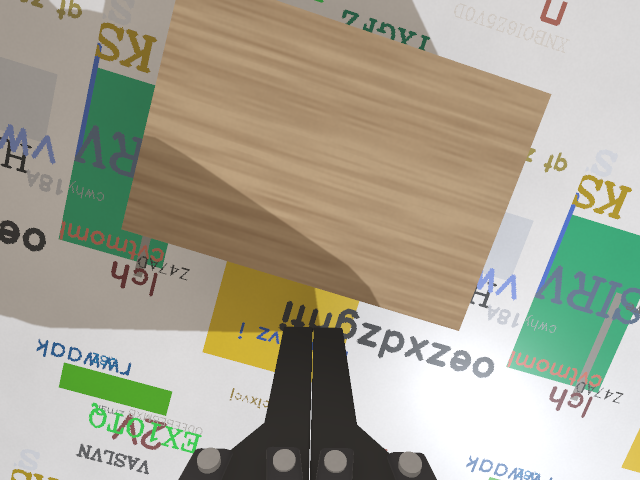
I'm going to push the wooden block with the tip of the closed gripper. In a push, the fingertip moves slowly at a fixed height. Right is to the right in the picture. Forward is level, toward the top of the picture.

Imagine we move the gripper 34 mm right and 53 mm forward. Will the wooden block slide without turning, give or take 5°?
No.

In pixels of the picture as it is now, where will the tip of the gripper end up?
(434, 169)

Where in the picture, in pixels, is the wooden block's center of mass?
(328, 163)

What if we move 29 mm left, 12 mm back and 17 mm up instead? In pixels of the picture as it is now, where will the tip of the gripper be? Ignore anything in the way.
(201, 420)

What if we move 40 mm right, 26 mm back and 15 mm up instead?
(457, 459)
